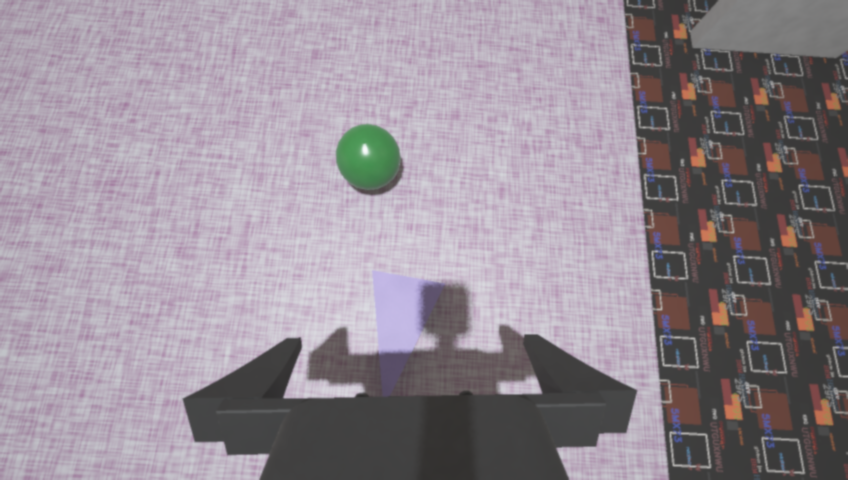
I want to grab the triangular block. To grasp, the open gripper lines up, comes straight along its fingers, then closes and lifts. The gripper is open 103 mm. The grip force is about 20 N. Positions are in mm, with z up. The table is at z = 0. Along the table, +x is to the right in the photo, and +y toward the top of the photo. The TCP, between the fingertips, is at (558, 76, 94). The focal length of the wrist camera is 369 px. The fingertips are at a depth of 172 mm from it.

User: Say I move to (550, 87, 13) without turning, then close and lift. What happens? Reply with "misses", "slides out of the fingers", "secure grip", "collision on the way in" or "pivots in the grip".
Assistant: slides out of the fingers
